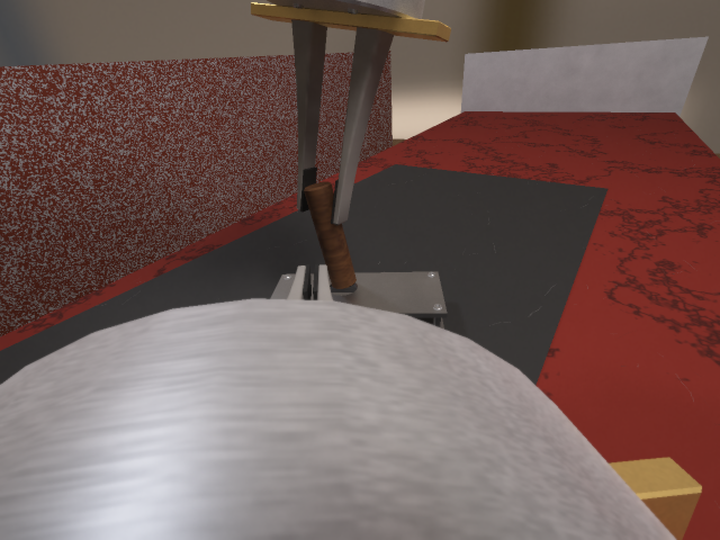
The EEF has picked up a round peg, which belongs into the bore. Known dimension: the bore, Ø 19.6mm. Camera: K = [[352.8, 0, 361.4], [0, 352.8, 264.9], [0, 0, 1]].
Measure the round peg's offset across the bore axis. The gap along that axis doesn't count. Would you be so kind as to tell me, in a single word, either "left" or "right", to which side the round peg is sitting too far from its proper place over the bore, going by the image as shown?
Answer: right
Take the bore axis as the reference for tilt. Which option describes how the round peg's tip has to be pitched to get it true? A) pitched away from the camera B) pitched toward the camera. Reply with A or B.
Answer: A
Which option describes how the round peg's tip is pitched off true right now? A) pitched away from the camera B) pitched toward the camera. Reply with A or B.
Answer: B
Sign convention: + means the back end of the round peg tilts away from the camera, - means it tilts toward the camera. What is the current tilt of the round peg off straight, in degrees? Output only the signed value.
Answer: +6.6
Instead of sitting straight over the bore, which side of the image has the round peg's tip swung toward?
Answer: Right
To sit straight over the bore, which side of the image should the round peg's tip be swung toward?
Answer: Left
